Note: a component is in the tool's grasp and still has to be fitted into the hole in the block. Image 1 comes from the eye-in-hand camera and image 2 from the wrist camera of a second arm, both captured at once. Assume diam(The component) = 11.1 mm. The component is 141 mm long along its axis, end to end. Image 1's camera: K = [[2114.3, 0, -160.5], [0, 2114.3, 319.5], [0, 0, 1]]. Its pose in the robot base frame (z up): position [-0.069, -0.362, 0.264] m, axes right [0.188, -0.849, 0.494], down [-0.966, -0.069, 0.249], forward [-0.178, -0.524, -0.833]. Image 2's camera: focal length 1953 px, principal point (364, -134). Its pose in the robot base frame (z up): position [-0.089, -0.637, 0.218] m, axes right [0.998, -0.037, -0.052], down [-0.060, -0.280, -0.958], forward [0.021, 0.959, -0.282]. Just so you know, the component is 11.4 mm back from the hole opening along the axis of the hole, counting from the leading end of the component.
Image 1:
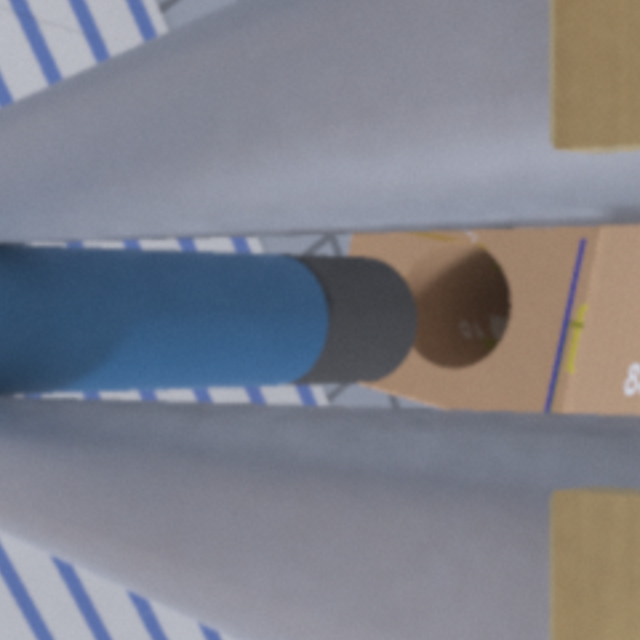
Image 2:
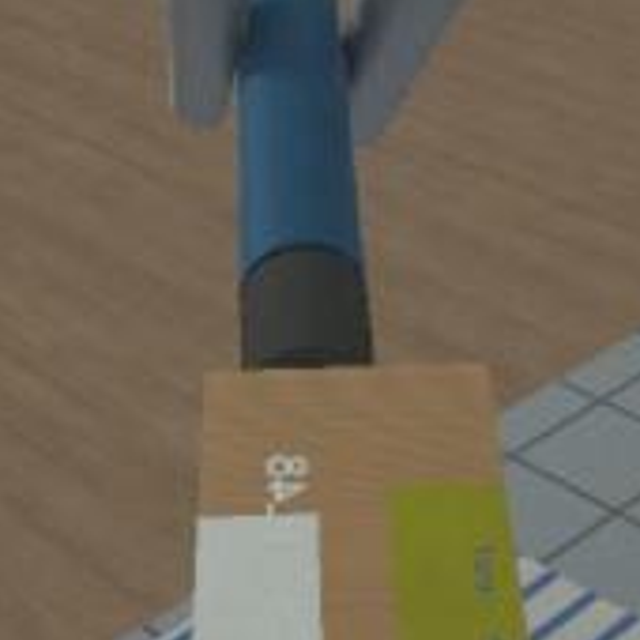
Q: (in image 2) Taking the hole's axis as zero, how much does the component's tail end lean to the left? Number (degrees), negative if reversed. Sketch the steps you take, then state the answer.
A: Leading end at (310, 408)
50 mm back along its center line: (290, 64)
If it were straight, that would be at (301, 82)
The difference has a component of 9.9 px to the left
At about 9.71 px/mm, that's 9.9 / 9.71 = 1.0 mm
Its tail end leans asin(1.0 / 50) = 1° that way, so its leading end points to the right
Answer: 1
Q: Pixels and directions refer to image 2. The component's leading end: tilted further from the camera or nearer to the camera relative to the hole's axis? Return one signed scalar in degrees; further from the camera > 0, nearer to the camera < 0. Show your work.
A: Leading end at (310, 408)
50 mm back along its center line: (290, 64)
If it were straight, that would be at (301, 82)
The difference has a component of 18.4 px nearer to the camera
At about 8.36 px/mm, that's 18.4 / 8.36 = 2.2 mm
Its tail end leans asin(2.2 / 50) = 3° that way, so its leading end points further from the camera
Answer: 3
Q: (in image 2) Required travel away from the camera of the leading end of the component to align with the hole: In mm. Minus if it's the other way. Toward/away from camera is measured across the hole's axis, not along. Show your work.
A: Image 2: leading end at (310, 408), hole at (338, 503)
Image 1: leading end at (368, 319), hole at (454, 304)
Let g be the gap along the axis, d the offset away from image 2's camera, and s the offset to the right in image 2
s ≈ -1.9 mm
In image 2 it looks 7.3 mm out along the axis: 0.68 g - 0.73 d - 0.01 s = 7.3
In image 1 it looks 7.1 mm out along the axis: 0.56 g + 0.82 d - 0.15 s = 7.1
Solving: g = 11.3 mm, d = 0.6 mm
Answer: -0.6
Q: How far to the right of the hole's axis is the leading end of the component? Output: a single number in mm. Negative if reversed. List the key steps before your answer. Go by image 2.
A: Leading end at (310, 408), hole at (338, 503)
Gap along the axis ≈ 11.4 mm
Pushed straight in, it lands at (313, 511)
Its miss has a component of 25.6 px to the left
Scale that way ≈ 13.38 px/mm
Offset = 25.6 / 13.38 = 1.9 mm
Answer: -1.9
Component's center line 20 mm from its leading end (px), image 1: (228, 319)
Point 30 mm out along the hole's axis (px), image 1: (242, 292)
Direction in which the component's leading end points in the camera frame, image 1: [0.74, 0.00, 0.67]
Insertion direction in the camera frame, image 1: [0.76, 0.03, 0.64]
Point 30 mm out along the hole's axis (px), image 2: (327, 260)
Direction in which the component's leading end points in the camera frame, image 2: [0.07, 0.46, -0.89]
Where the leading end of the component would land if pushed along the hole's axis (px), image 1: (443, 323)
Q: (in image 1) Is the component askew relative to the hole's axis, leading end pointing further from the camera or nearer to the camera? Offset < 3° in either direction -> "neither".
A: neither
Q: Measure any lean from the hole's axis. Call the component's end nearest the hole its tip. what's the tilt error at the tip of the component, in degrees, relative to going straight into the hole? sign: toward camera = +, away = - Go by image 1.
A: -2°
